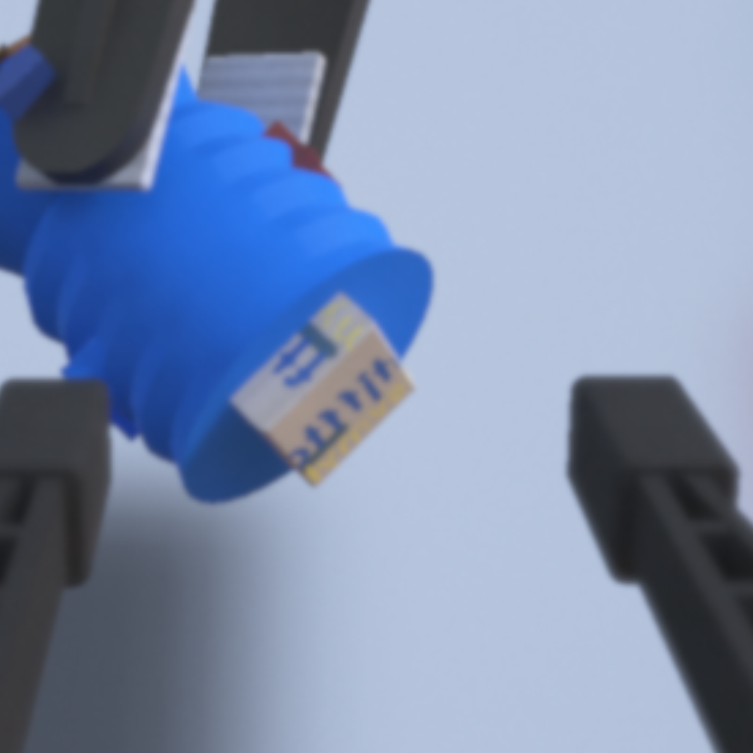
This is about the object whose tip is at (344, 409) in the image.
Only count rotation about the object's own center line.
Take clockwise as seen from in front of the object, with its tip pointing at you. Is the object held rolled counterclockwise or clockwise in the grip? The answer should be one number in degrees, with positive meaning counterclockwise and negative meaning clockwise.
-8
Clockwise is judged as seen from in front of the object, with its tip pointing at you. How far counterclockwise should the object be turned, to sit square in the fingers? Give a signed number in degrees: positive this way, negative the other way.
8
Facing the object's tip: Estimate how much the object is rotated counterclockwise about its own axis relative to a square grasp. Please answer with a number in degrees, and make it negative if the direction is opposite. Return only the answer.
-8
